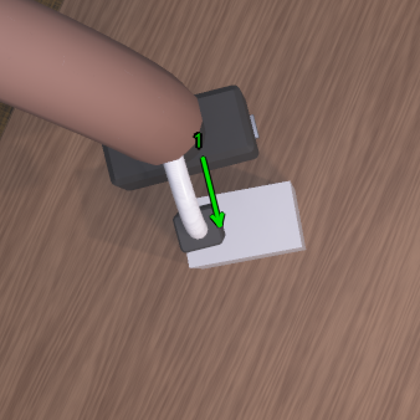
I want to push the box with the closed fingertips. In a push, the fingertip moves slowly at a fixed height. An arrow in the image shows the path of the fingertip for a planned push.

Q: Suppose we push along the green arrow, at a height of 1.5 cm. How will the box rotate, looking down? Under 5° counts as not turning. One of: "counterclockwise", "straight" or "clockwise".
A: counterclockwise

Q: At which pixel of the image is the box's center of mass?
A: [244, 226]

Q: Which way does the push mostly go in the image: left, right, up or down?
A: down

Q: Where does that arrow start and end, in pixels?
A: From [202, 158] to [219, 224]
